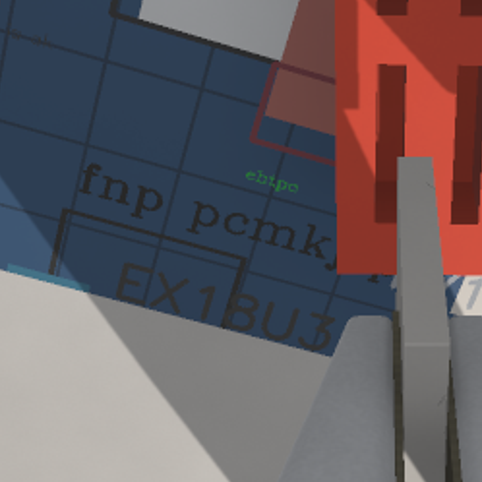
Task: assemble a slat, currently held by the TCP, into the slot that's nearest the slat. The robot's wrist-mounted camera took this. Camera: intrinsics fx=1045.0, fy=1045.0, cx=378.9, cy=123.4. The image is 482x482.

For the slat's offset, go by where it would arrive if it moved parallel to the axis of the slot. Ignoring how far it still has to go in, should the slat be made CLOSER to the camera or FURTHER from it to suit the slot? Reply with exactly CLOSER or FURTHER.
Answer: FURTHER
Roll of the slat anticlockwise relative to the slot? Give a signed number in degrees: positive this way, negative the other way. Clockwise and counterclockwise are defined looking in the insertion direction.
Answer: 0.6
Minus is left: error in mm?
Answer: 3.9 mm
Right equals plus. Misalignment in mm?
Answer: 3.9 mm
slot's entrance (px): [389, 146]
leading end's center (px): [413, 251]
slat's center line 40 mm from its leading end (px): [421, 411]
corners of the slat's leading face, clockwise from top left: [397, 156], [432, 156], [427, 338], [395, 338]
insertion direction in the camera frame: [0.01, -0.43, 0.90]
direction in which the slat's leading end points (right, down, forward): [0.00, -0.44, 0.90]
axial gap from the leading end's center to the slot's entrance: 44.9 mm
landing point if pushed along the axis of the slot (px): [408, 137]
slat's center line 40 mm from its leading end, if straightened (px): [419, 408]
